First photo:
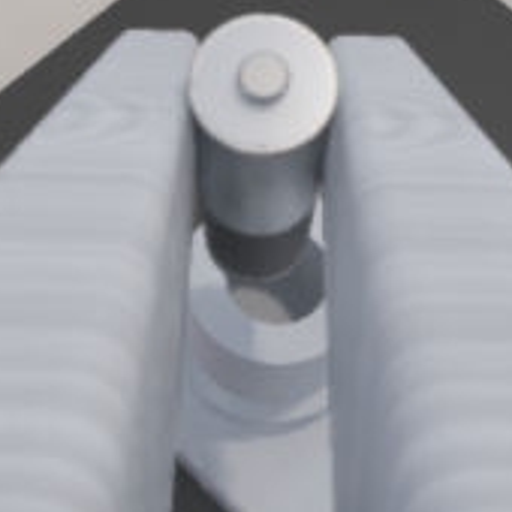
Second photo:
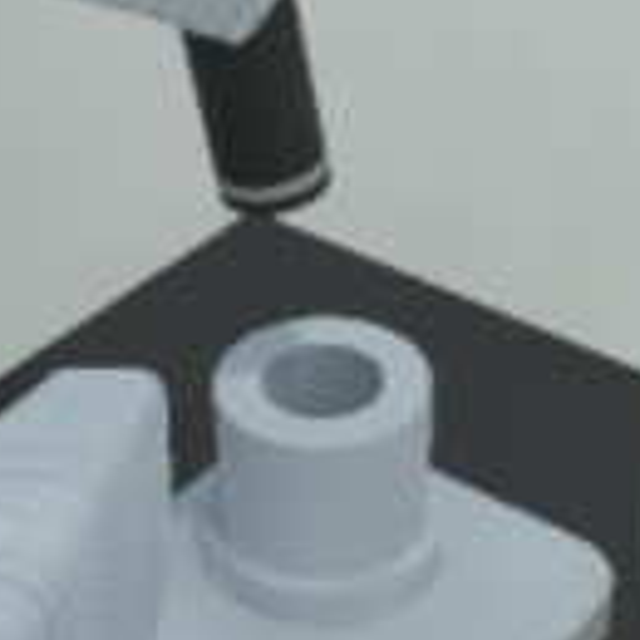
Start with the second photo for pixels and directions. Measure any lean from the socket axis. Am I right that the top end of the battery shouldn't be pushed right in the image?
No

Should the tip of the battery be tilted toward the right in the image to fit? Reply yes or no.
no

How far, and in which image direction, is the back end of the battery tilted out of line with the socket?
9° to the left

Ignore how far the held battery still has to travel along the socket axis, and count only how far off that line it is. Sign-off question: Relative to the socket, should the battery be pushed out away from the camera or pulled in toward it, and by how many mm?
In toward the camera, 2.7 mm

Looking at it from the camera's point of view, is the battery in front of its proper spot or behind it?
behind

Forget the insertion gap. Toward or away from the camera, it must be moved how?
Toward the camera

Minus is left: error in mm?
-3.8 mm
